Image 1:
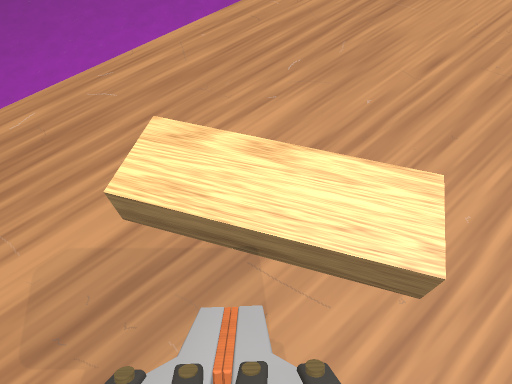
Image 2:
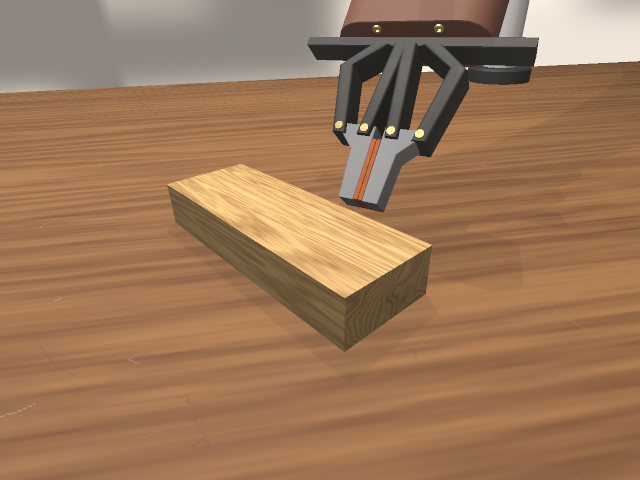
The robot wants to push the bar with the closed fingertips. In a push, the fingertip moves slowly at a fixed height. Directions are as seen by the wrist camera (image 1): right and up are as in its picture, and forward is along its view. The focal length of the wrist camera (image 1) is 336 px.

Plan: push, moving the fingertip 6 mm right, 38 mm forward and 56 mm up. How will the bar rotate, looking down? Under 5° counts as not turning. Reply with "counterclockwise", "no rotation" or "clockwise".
clockwise
